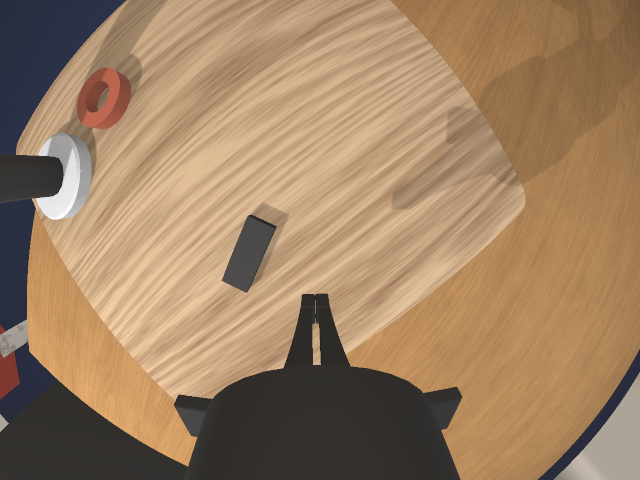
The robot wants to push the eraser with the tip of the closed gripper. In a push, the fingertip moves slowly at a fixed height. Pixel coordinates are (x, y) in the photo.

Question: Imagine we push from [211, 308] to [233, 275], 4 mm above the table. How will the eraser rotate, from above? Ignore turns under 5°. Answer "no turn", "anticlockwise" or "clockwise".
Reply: no turn
